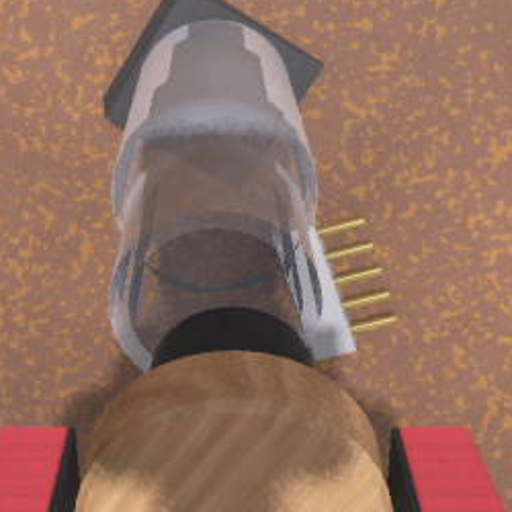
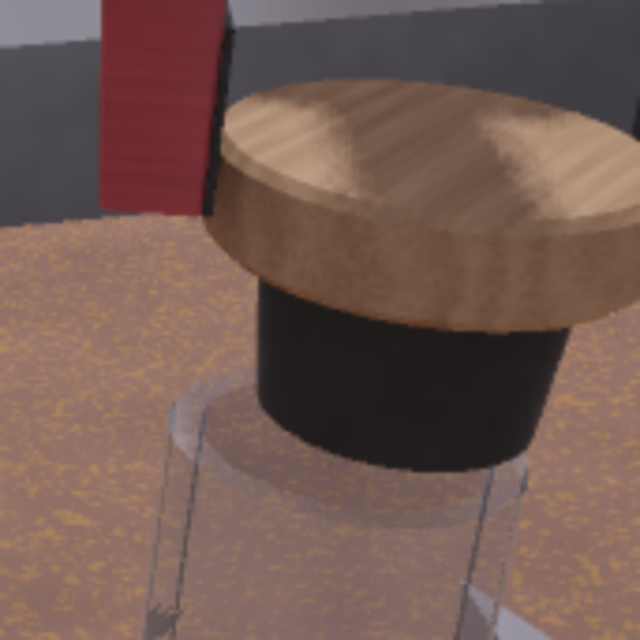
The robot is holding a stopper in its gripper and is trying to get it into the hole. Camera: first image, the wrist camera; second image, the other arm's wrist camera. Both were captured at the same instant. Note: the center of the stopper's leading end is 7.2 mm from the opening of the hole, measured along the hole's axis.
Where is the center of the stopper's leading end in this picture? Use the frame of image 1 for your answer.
[231, 375]
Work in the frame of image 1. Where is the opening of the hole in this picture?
[215, 306]
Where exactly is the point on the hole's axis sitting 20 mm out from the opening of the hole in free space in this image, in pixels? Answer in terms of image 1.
[216, 401]
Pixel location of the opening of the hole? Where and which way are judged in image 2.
[345, 440]
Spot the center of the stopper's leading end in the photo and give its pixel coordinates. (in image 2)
[393, 406]
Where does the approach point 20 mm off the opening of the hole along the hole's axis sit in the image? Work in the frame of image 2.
[379, 248]
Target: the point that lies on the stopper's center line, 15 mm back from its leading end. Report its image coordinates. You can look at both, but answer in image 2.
[419, 255]
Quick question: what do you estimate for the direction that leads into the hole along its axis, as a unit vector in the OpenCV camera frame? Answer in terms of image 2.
[-0.06, 0.92, 0.38]
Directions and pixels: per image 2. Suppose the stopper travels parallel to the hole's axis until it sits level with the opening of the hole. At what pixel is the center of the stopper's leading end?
[380, 476]
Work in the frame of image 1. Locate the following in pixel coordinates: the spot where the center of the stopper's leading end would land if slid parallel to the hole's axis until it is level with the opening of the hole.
[230, 342]
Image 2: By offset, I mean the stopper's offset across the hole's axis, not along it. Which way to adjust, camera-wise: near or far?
Far.
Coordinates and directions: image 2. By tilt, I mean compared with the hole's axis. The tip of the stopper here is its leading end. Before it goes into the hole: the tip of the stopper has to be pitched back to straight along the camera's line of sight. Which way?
Toward the lens
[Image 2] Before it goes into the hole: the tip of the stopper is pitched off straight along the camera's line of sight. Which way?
Away from the lens
